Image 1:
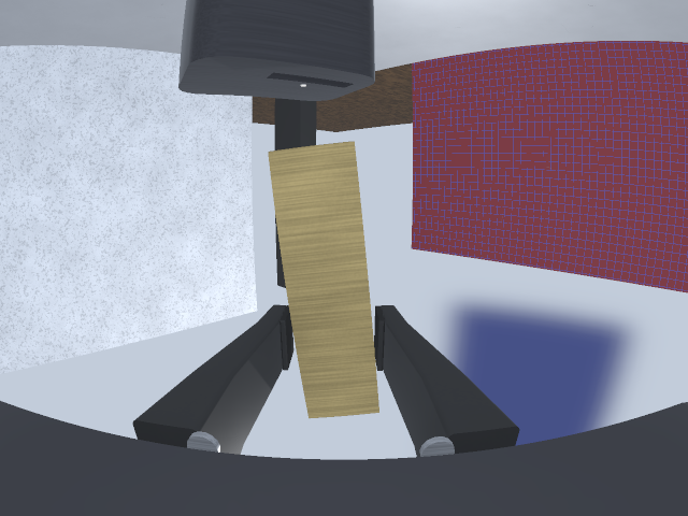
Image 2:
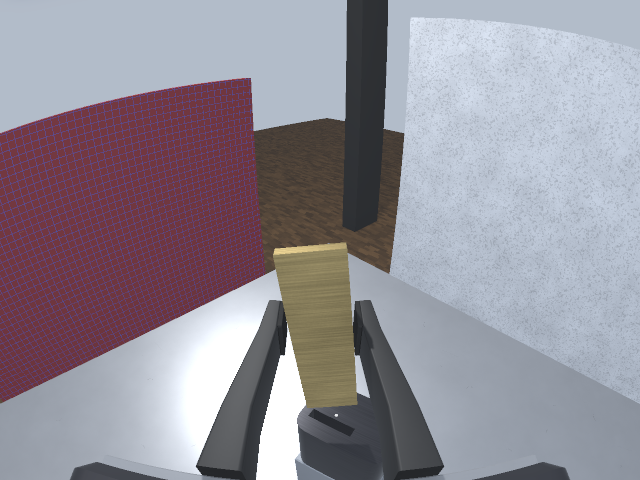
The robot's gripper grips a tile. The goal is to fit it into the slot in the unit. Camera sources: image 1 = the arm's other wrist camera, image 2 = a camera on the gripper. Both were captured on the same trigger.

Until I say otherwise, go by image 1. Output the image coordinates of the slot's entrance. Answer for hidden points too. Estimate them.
(311, 80)

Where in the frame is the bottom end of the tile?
(311, 146)

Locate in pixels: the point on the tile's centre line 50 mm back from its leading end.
(329, 298)

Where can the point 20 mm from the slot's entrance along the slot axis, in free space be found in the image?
(311, 140)

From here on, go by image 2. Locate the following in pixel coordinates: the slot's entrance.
(331, 422)

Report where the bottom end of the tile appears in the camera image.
(332, 403)

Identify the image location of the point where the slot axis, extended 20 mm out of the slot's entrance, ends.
(332, 404)

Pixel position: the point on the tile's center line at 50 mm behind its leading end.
(322, 340)

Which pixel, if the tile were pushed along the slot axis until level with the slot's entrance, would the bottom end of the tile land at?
(331, 422)

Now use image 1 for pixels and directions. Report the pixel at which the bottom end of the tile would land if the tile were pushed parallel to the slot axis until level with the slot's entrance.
(311, 80)

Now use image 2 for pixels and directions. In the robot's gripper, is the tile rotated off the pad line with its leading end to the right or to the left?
Right

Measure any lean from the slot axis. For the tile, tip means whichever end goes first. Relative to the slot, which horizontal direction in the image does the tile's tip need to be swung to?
Left

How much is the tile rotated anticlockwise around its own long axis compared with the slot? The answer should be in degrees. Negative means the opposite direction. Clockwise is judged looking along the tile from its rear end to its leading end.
32

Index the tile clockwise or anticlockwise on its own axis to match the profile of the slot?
Clockwise

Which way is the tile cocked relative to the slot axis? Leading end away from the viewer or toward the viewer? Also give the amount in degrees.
Toward, 1°
